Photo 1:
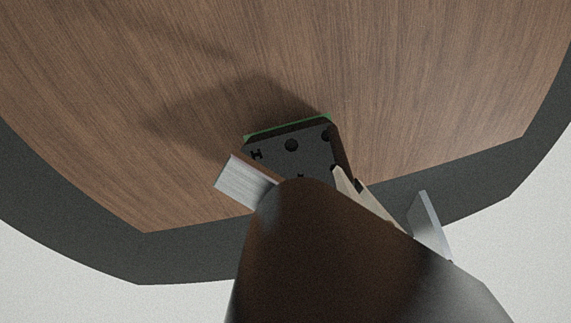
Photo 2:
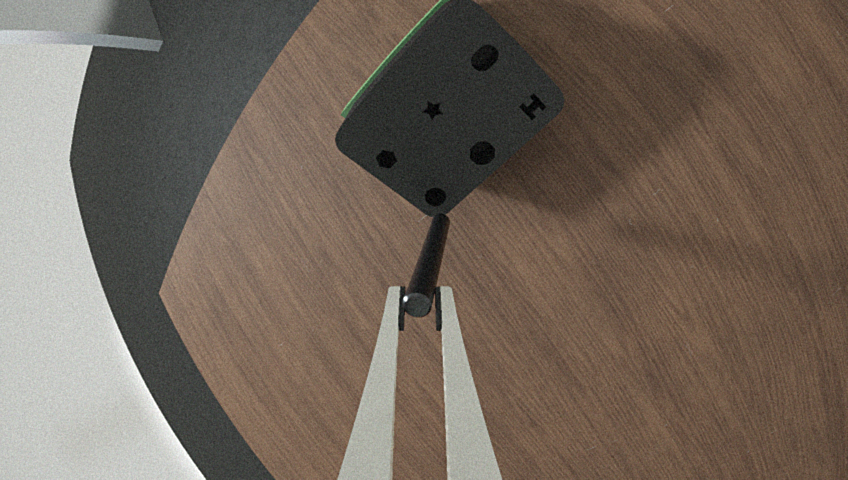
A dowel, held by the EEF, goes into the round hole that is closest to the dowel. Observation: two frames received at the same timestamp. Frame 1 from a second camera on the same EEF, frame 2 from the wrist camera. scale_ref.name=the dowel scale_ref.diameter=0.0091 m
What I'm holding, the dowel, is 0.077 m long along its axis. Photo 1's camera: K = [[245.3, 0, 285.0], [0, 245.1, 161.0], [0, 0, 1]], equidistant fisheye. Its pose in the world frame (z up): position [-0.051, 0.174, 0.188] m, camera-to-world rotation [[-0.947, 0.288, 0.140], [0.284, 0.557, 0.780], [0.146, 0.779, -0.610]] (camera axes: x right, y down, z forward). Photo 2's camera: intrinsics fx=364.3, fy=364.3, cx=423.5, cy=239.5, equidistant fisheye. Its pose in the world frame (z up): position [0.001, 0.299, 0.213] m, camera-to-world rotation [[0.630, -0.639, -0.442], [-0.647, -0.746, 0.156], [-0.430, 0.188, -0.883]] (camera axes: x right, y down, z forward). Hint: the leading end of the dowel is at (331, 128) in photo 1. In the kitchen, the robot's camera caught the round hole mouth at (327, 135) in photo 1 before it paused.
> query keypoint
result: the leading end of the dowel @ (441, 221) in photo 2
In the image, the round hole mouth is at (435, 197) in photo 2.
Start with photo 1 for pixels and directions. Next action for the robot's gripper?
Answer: Tilt the dowel's rear end 17° toward the top of the picture, pivoting on its tip. Shift the dowel 2.3 mm to the left and 8.3 mm toward the bottom of the picture. Then slide it straight in.

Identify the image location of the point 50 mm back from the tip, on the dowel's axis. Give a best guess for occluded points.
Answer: (341, 162)

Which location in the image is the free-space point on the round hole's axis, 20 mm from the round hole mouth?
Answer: (330, 140)

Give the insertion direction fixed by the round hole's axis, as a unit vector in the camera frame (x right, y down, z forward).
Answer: [0.01, -0.30, 0.95]

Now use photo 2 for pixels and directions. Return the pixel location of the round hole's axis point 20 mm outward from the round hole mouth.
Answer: (436, 219)

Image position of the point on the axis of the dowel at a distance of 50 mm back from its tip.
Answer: (428, 267)

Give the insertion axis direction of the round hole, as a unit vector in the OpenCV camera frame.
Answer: [0.00, -0.61, 0.79]

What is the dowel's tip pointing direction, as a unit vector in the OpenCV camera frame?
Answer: [0.14, -0.38, 0.91]

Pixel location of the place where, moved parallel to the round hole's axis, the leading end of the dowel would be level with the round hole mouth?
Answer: (440, 210)

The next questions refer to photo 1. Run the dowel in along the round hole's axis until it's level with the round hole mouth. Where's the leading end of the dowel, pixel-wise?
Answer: (329, 126)

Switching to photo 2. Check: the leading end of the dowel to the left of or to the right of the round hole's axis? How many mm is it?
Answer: Right, 1.9 mm
